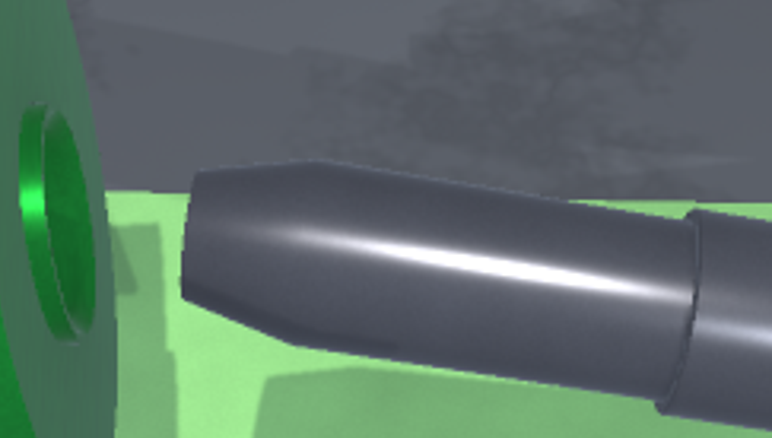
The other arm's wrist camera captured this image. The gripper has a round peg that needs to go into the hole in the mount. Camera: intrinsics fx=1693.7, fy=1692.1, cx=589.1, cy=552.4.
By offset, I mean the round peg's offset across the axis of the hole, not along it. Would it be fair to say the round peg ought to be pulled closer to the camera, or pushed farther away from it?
pulled

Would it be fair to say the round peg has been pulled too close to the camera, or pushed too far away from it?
pushed

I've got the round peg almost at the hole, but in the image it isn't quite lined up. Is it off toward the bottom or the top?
bottom

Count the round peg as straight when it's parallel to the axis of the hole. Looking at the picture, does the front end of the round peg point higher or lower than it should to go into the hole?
higher

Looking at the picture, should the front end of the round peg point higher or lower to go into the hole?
lower

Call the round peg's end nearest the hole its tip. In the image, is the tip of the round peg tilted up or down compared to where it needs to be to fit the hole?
up
